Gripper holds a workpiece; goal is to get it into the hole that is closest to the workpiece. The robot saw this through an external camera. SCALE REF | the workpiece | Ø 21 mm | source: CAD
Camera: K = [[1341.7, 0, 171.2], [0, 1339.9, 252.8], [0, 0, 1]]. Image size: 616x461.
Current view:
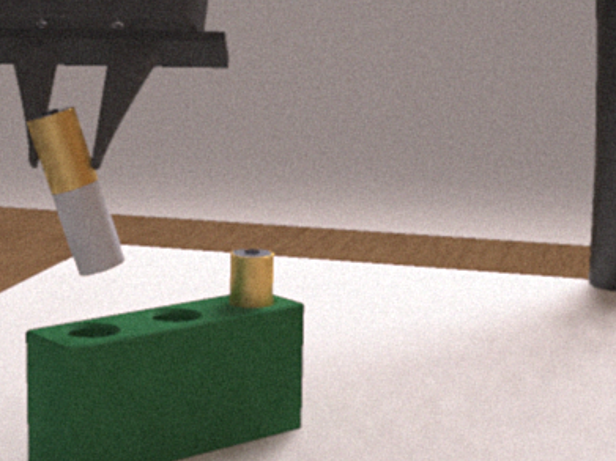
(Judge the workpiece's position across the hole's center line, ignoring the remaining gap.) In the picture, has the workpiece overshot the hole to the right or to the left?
It has overshot to the right.
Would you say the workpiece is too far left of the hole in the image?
No
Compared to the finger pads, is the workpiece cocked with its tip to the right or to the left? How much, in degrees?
right, 18°
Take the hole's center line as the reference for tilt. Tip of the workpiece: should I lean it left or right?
Left.
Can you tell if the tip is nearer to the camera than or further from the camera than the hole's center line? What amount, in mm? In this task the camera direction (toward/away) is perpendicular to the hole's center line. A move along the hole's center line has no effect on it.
Hard to tell from this view: somewhere between 11.0 mm nearer and 1.0 mm further. I'd look again from closer, or from another side.
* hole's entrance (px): (91, 330)
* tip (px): (102, 268)
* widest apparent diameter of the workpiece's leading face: 48 px
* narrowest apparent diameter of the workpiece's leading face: 9 px
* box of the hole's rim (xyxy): [67, 323, 116, 336]
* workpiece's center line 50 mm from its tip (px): (65, 158)
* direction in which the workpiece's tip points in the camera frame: [0.30, 0.93, 0.18]
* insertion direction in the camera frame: [0.00, 0.98, 0.21]
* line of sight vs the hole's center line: 75°
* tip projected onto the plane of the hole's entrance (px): (102, 332)
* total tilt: 18°
